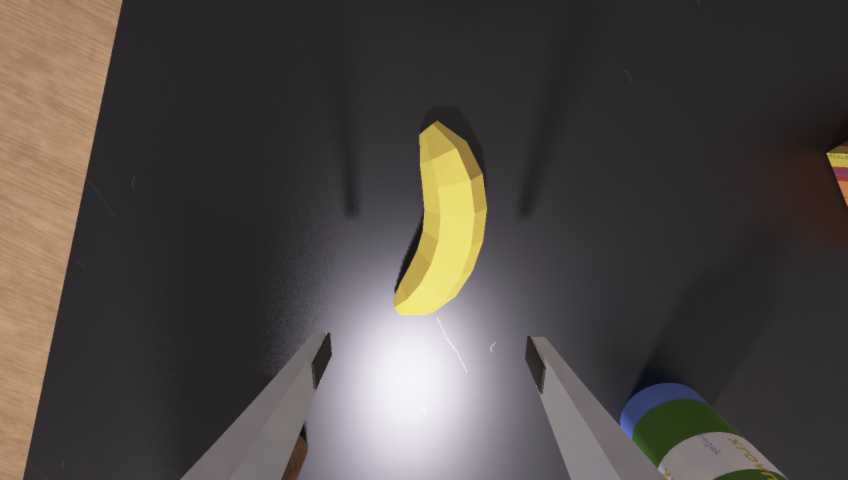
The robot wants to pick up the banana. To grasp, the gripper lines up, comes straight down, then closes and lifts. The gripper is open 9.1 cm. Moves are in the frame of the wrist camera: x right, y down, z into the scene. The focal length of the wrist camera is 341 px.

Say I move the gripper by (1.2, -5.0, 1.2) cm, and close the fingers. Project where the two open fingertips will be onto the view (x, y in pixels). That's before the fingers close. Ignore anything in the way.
(362, 237) and (543, 239)

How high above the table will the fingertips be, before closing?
3.5 cm

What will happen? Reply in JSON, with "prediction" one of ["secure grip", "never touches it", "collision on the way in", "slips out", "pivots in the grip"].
{"prediction": "never touches it"}
